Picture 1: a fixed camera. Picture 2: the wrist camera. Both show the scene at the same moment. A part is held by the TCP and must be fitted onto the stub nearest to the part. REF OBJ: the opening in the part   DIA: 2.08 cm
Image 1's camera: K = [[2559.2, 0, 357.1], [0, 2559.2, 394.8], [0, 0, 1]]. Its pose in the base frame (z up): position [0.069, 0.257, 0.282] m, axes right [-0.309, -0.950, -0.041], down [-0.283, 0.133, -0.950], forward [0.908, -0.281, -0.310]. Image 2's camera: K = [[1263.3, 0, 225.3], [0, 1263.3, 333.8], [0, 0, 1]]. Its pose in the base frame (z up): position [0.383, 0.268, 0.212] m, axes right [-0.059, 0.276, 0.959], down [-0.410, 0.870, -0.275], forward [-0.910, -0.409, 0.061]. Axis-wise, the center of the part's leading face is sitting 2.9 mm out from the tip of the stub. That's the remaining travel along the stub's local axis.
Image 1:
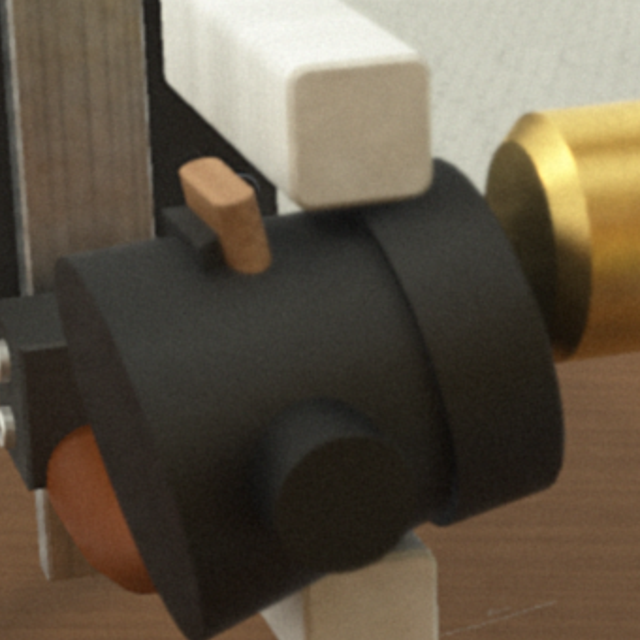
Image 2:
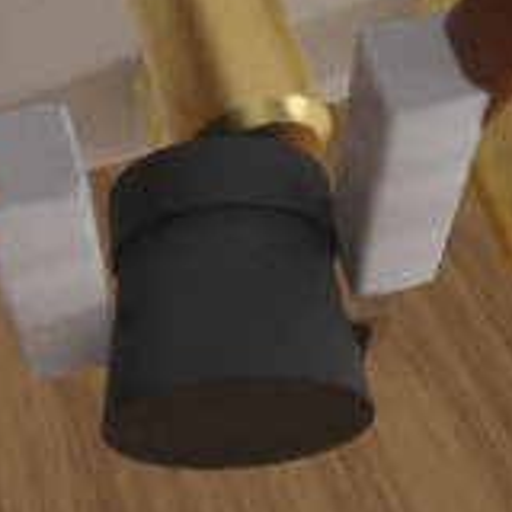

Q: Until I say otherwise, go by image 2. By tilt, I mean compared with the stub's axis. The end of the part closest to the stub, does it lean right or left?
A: It leans right.
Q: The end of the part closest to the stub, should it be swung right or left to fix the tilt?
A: It should be swung left.
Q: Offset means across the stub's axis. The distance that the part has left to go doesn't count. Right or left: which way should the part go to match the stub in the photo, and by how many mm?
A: Right, 6.2 mm
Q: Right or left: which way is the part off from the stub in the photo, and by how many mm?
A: Left, 6.2 mm
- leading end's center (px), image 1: [488, 323]
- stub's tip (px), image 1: [519, 241]
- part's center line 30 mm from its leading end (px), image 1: [128, 451]
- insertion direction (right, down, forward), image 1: [0.95, -0.13, 0.28]
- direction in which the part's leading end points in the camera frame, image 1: [0.92, -0.33, 0.23]
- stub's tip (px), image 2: [260, 160]
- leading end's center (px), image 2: [219, 195]
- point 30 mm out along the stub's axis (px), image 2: [335, 374]
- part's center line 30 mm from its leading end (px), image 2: [238, 425]
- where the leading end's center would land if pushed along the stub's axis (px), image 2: [212, 176]
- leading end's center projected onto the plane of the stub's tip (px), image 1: [523, 318]
